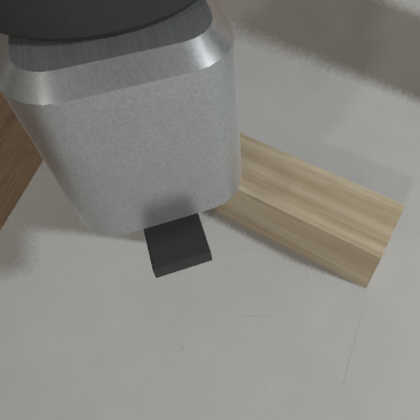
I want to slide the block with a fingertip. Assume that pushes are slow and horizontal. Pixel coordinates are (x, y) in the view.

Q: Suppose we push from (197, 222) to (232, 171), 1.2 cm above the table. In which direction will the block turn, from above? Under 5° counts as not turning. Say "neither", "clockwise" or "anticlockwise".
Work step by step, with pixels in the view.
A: In the view, it goes mostly up.
The center of mass is at (296, 205). Projected to the push's height, it's at (295, 210).
The push's line passes left of the center of mass.
Pushing up, left of the center of mass, turns it clockwise.
Answer: clockwise
